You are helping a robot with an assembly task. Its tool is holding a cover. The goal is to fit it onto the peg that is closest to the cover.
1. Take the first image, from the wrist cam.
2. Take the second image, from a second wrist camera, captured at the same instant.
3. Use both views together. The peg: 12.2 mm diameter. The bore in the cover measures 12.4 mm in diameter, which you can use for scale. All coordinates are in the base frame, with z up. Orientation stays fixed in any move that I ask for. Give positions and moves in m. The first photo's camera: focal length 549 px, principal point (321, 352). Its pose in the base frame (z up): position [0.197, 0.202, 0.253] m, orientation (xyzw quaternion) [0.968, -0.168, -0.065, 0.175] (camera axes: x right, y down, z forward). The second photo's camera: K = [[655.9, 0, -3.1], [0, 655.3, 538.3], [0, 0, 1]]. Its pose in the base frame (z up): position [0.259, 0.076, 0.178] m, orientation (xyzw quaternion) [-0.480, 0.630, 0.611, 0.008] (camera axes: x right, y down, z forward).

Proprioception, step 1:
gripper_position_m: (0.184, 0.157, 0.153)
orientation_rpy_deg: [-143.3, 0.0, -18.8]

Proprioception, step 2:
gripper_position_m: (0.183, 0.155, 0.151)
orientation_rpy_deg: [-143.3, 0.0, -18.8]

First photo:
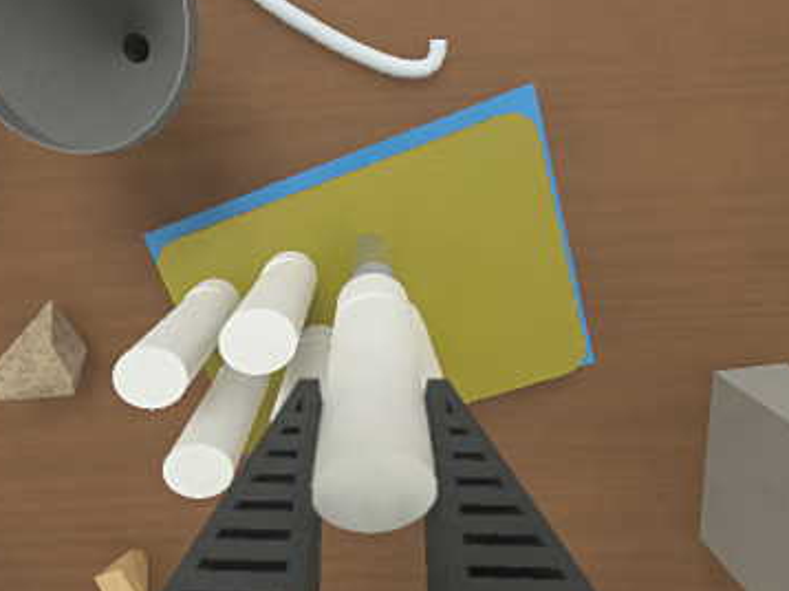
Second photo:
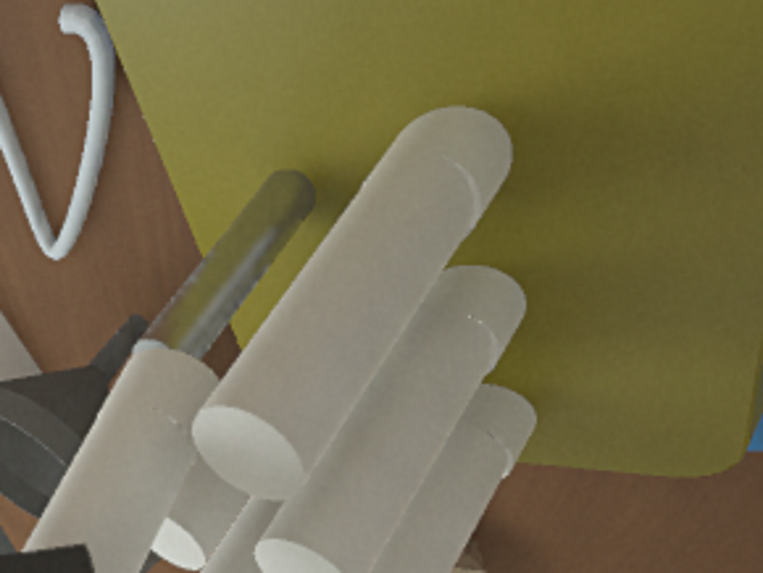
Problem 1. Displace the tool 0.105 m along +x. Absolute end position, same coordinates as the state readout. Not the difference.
(0.288, 0.155, 0.151)
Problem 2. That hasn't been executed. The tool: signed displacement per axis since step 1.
(-0.001, -0.002, -0.002)
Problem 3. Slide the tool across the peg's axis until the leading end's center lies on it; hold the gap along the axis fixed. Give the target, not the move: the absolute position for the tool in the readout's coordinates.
(0.185, 0.160, 0.151)
